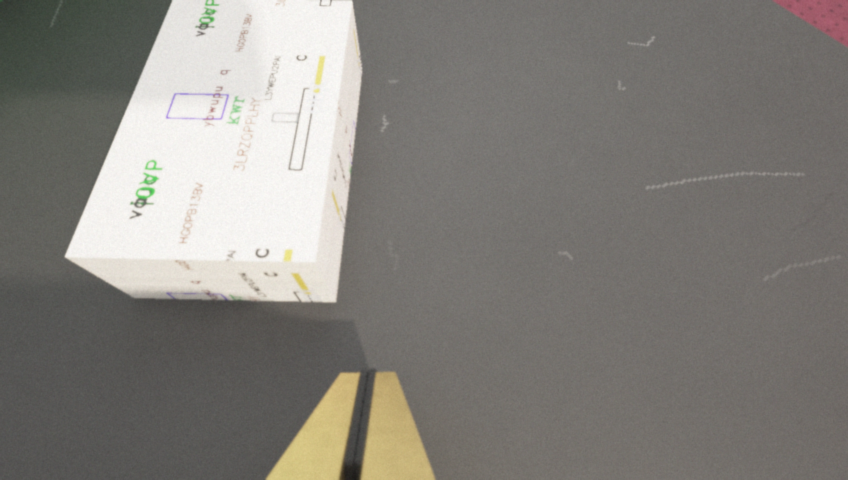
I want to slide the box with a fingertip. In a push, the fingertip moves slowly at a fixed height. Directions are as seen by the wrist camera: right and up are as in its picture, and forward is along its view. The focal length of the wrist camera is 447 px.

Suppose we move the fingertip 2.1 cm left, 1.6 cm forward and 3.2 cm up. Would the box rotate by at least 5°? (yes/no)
no

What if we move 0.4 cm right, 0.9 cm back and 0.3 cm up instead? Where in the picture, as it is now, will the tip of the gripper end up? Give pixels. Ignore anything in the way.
(384, 395)

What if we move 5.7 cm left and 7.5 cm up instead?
(89, 28)
